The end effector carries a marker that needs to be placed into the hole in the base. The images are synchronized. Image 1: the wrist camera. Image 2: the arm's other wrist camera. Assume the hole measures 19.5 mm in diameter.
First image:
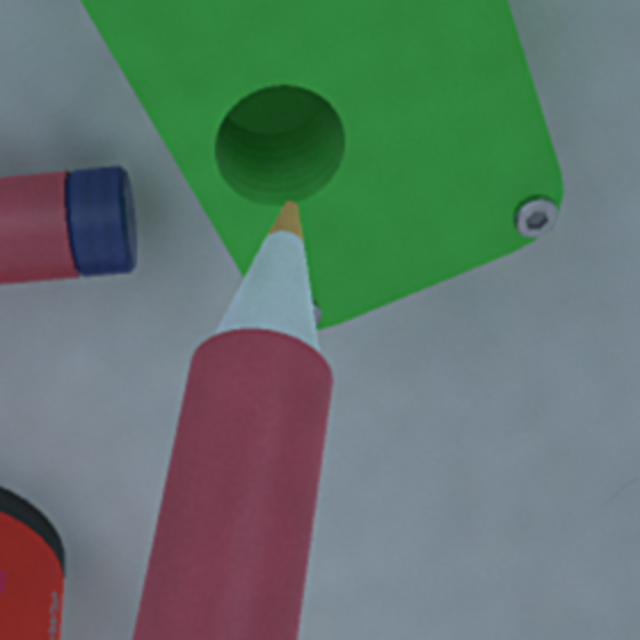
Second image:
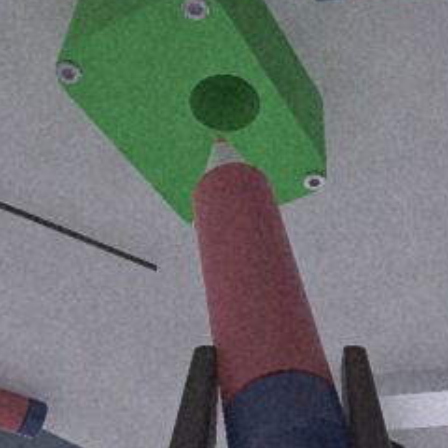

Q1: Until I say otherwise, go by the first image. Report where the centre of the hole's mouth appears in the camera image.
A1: (279, 148)

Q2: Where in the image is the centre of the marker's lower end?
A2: (290, 206)

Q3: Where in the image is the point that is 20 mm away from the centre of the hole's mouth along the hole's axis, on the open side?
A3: (287, 225)

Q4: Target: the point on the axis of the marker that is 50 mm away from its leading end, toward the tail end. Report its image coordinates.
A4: (238, 504)

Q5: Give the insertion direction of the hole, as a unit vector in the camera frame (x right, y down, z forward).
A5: [0.00, -0.77, 0.63]

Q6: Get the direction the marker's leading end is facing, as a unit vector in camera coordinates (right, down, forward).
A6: [0.17, -0.88, 0.45]

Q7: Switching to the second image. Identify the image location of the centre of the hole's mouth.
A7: (225, 103)

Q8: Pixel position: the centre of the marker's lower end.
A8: (219, 137)

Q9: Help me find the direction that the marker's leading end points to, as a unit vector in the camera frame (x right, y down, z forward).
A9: [-0.17, -0.57, 0.80]

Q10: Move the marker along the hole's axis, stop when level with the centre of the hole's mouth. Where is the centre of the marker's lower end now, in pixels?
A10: (222, 102)

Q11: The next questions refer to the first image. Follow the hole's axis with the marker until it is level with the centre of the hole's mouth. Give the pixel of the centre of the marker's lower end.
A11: (284, 150)

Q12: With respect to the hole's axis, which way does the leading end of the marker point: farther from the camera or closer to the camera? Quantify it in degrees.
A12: closer, 10 degrees

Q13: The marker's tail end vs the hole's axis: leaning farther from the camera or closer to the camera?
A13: farther

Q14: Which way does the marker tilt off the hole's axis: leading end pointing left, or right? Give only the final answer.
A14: right

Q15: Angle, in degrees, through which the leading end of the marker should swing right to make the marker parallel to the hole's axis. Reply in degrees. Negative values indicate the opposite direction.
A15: -12

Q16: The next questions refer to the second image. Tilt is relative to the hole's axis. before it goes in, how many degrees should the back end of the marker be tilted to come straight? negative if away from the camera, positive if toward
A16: -13°
